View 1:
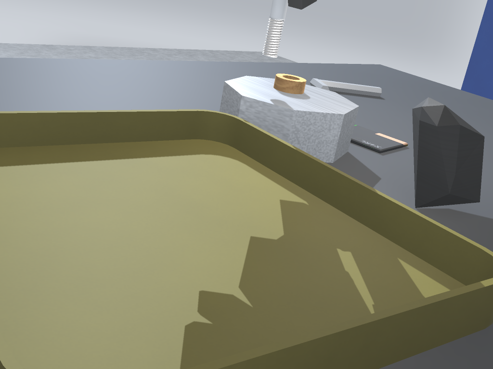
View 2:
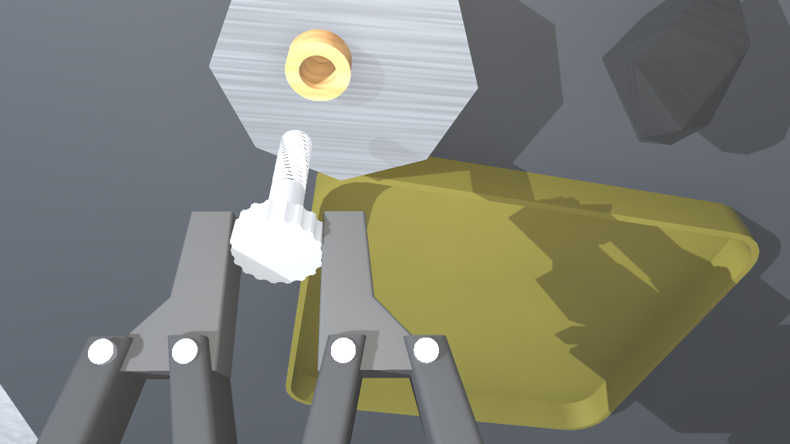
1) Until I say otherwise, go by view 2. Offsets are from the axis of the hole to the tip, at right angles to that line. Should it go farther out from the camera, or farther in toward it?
Farther in toward the camera, 14.8 mm.
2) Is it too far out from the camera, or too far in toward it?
Too far out from the camera, 14.8 mm.
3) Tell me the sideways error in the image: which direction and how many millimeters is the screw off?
Left, 2.2 mm
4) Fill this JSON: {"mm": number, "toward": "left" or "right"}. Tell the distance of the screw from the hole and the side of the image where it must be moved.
{"mm": 2.2, "toward": "right"}
